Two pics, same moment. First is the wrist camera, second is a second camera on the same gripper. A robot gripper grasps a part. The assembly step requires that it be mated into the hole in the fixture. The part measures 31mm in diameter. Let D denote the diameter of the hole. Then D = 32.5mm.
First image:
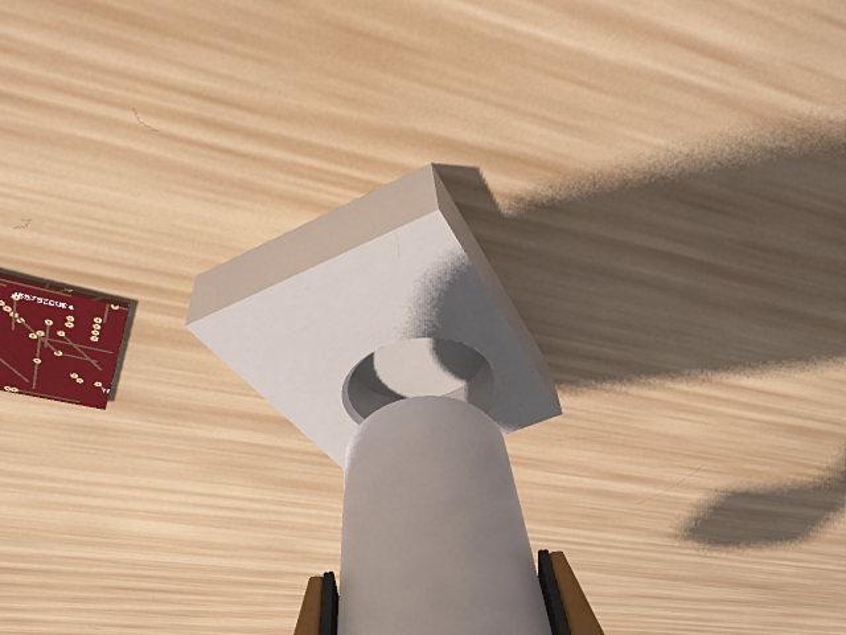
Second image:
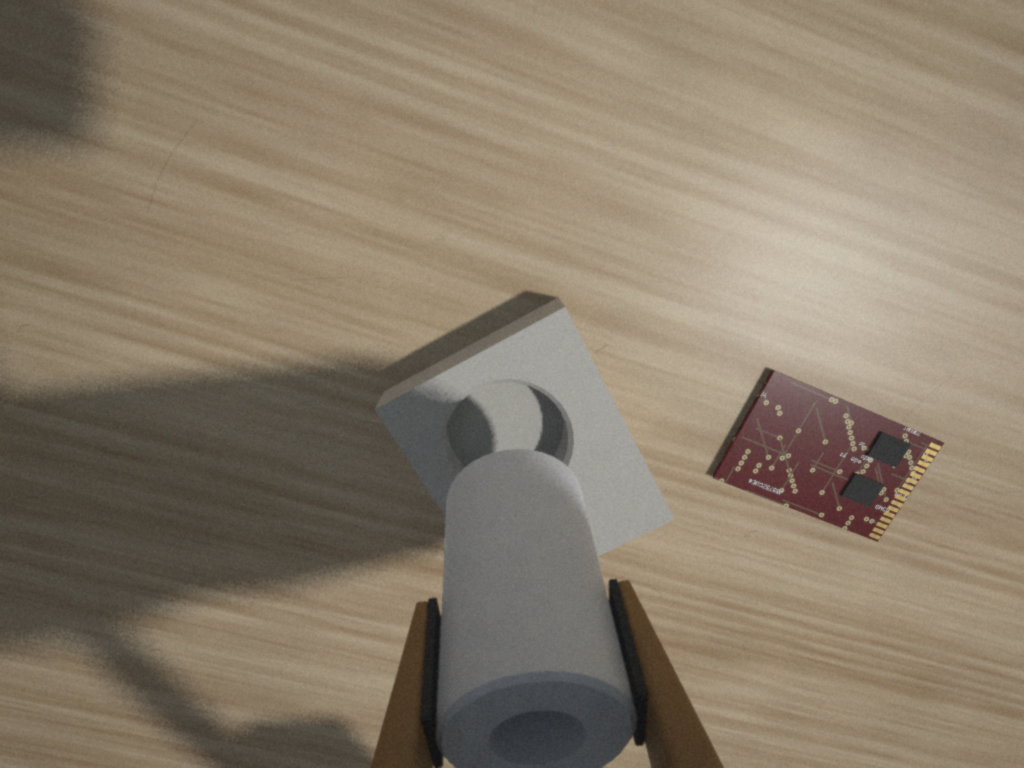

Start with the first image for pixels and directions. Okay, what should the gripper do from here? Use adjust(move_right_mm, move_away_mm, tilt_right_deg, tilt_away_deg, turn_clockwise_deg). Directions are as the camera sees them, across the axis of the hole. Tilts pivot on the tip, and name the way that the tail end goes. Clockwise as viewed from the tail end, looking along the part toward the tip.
adjust(0.6, 5.8, 0, 14, 0)
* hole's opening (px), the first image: [421, 393]
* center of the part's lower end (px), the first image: [426, 460]
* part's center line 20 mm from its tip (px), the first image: [434, 542]
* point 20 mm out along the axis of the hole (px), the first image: [430, 471]
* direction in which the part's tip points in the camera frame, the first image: [-0.06, -0.51, 0.86]
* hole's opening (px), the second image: [506, 443]
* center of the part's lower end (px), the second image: [514, 503]
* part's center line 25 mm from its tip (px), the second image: [523, 592]
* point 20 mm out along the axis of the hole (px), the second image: [509, 478]
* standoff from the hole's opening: 21.2 mm
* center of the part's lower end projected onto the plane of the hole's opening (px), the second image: [511, 463]
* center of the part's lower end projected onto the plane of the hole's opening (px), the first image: [417, 376]
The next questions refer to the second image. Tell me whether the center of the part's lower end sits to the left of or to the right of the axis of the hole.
right
